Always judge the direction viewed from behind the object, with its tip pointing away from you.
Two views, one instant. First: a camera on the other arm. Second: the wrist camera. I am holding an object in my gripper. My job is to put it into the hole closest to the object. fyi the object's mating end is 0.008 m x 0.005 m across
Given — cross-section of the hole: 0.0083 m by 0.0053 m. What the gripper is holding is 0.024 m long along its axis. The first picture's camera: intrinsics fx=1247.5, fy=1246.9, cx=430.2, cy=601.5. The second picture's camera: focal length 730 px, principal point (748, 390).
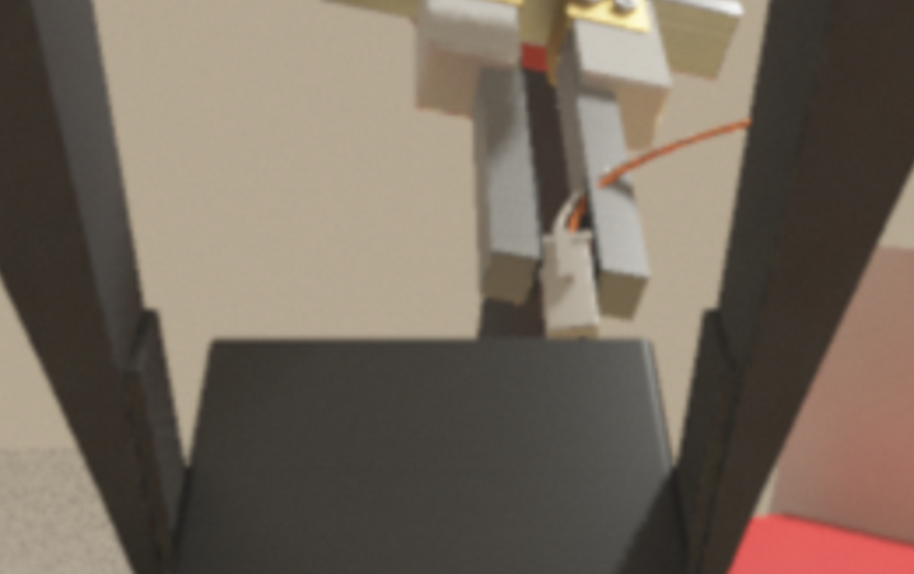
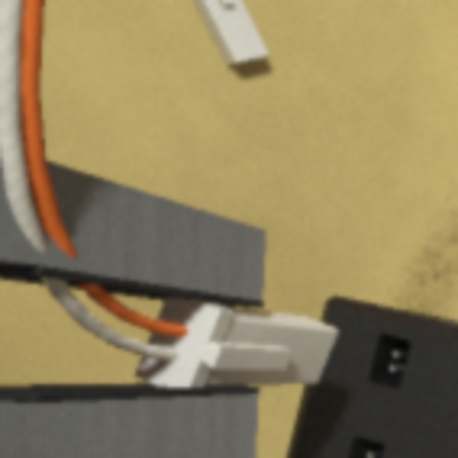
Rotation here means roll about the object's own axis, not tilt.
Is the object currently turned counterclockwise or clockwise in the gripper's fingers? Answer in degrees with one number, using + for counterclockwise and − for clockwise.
-19
